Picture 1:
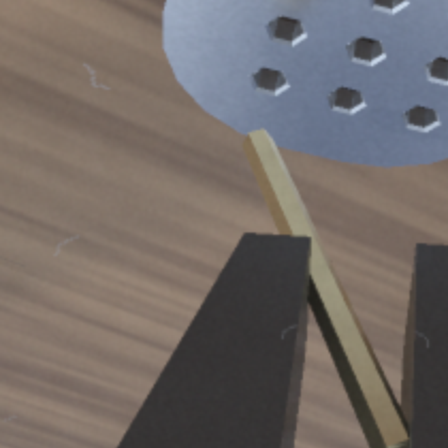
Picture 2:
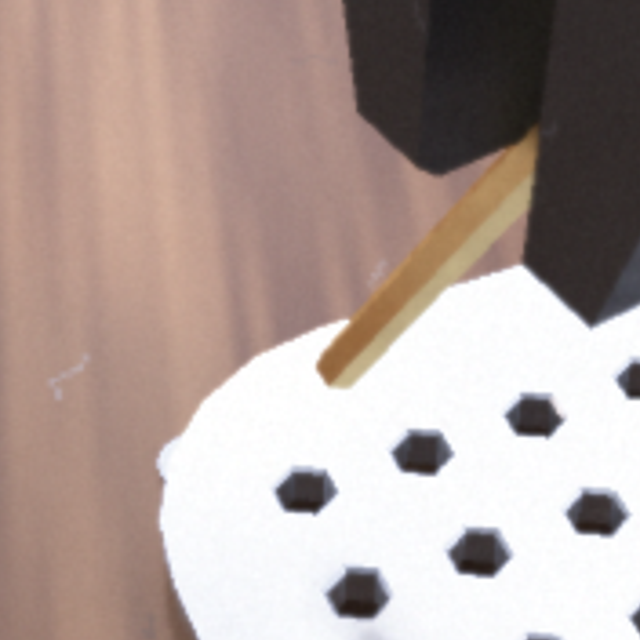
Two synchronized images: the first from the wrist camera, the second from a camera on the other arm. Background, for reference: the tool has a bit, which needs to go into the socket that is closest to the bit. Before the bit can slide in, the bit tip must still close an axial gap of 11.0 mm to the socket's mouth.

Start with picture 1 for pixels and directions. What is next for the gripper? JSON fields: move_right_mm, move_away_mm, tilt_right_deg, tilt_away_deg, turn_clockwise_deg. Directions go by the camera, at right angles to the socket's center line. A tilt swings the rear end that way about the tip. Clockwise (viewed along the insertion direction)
{"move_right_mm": -0.1, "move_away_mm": 2.3, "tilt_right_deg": -19, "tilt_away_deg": 23, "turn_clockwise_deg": 18}
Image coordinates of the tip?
(256, 141)
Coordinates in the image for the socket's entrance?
(269, 81)
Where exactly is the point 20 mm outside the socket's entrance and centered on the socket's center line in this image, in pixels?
(238, 222)
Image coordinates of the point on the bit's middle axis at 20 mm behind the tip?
(304, 247)
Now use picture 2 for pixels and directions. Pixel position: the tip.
(334, 372)
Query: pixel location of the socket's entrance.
(304, 489)
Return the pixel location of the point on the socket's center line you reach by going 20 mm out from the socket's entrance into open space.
(298, 287)
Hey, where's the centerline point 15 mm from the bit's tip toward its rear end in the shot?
(451, 247)
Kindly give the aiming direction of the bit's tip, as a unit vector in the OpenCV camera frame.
[-0.43, 0.49, 0.76]
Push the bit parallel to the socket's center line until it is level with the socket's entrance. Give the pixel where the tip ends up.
(335, 478)
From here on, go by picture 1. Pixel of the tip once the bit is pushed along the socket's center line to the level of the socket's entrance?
(272, 68)
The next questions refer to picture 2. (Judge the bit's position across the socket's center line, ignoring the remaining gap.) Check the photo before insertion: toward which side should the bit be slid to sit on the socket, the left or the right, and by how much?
The left, 2.1 mm
